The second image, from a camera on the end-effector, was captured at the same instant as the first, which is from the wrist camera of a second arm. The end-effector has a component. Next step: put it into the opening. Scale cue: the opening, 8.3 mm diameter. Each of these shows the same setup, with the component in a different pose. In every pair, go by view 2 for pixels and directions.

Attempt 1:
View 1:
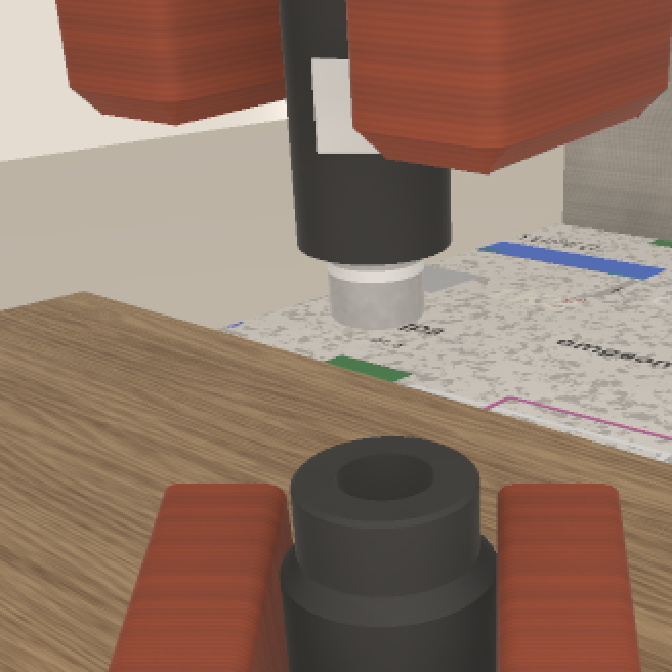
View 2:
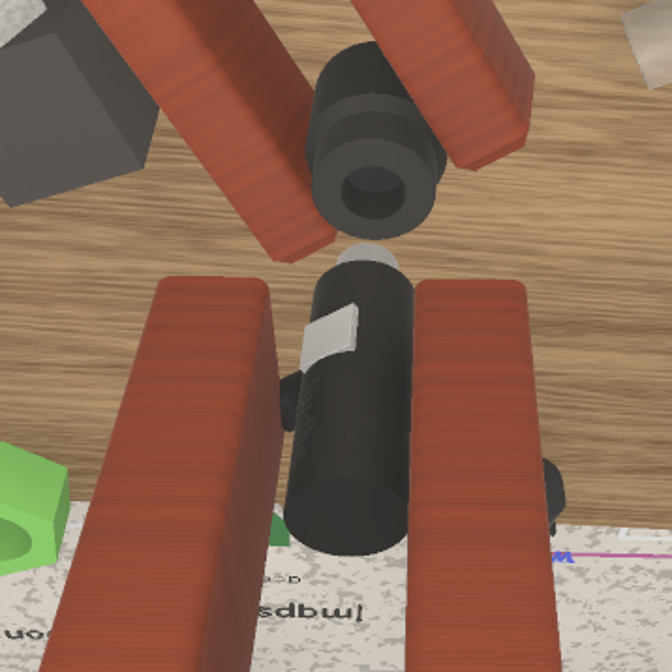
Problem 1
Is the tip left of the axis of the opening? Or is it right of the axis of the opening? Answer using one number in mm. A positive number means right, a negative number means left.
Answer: 0.0

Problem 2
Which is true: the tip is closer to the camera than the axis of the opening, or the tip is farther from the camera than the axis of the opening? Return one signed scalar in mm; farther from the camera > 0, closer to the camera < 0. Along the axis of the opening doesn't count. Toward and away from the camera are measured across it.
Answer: 0.0

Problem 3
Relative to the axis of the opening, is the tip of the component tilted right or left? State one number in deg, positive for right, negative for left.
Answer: 0

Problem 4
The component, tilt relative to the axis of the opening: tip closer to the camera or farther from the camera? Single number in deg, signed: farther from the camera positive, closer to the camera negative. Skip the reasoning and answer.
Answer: 0

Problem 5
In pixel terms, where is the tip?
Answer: [367, 266]

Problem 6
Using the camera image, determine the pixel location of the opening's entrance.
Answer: [373, 193]

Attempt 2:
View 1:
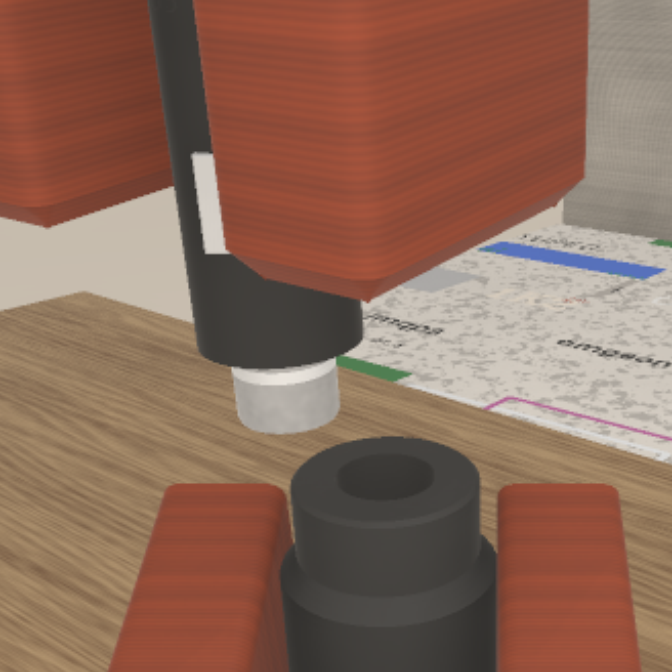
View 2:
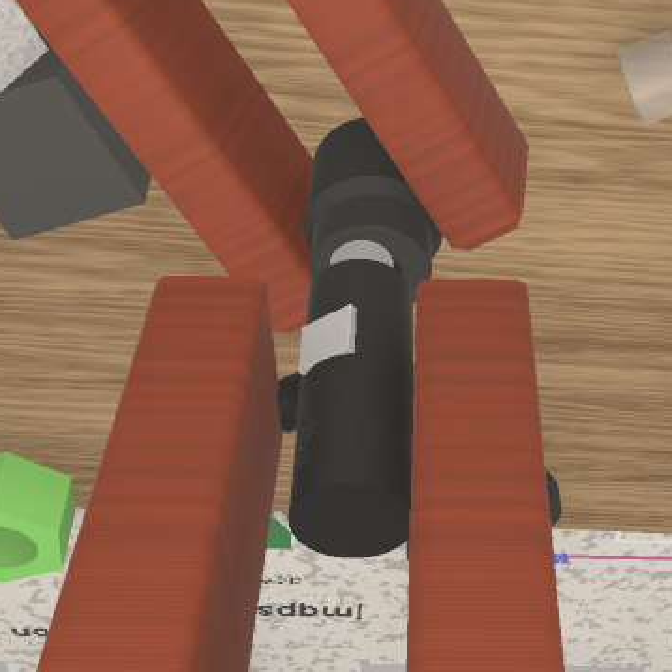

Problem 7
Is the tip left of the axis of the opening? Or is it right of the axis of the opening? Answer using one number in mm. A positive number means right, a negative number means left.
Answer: -1.1

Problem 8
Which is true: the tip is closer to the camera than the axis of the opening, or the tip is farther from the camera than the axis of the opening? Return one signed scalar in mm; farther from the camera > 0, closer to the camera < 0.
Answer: -10.9

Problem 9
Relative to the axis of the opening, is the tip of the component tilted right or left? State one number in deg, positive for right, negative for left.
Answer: -2

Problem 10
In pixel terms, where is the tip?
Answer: [361, 262]

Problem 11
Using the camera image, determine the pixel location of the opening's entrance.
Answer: [370, 274]

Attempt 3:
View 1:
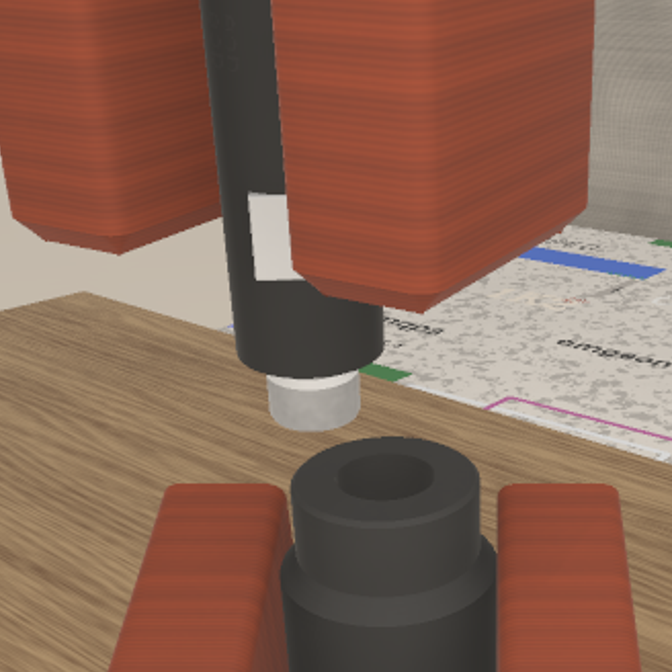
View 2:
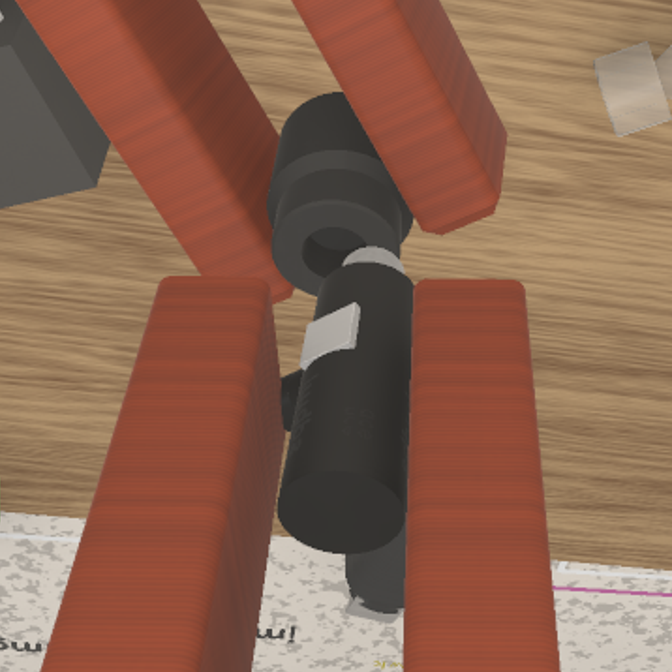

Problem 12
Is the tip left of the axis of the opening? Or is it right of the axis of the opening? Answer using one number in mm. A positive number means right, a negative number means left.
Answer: 4.6

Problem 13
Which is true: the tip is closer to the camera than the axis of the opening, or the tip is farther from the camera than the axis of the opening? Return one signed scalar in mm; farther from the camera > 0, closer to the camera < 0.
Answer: -2.8

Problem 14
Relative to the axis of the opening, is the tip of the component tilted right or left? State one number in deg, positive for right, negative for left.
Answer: 2

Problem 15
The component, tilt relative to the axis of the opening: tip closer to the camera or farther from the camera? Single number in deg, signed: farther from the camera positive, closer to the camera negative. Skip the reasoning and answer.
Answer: 2

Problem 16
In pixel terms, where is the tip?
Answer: [373, 270]

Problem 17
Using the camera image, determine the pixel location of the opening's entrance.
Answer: [335, 253]

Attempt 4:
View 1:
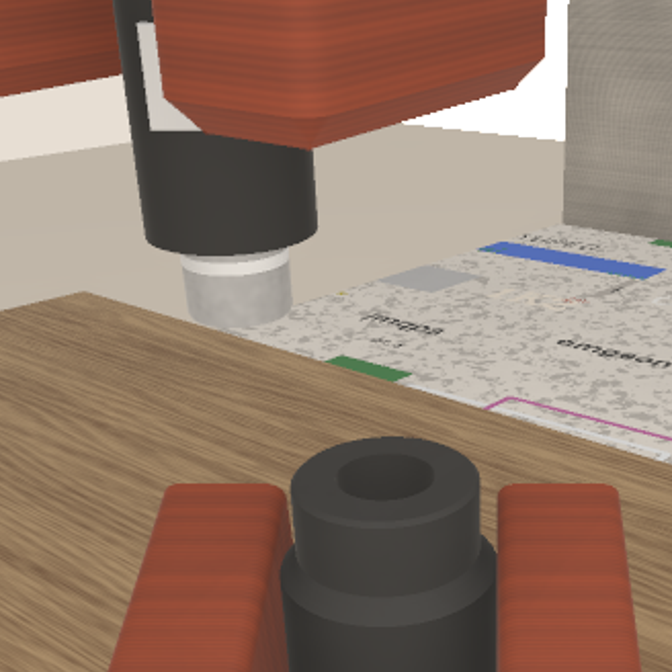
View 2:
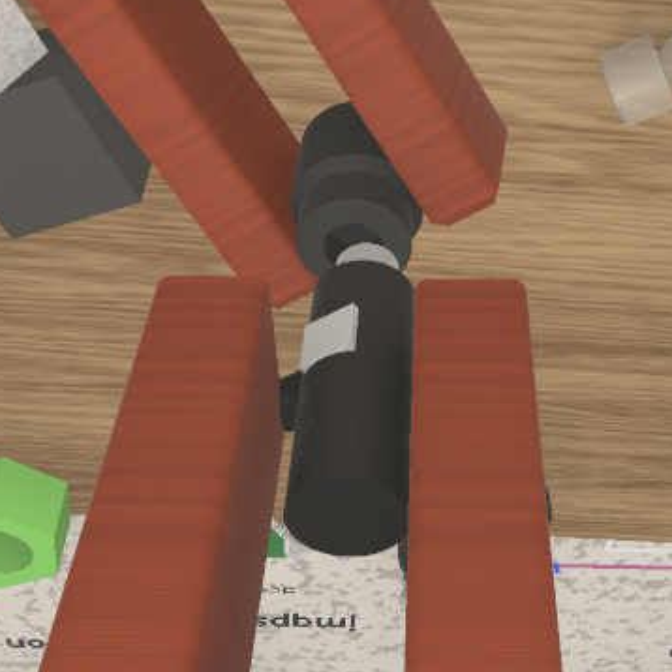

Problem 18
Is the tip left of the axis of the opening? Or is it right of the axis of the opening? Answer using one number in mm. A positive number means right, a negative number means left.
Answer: 1.9

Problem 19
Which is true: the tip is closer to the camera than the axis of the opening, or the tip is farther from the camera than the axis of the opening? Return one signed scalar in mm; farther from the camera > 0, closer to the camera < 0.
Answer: -11.7

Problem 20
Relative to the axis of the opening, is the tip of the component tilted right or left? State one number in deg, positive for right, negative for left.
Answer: 0

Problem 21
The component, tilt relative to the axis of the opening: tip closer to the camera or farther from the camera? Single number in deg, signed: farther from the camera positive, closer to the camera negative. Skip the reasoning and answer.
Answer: 0

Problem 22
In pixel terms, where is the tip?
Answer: [367, 266]

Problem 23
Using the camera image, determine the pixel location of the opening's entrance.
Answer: [353, 247]
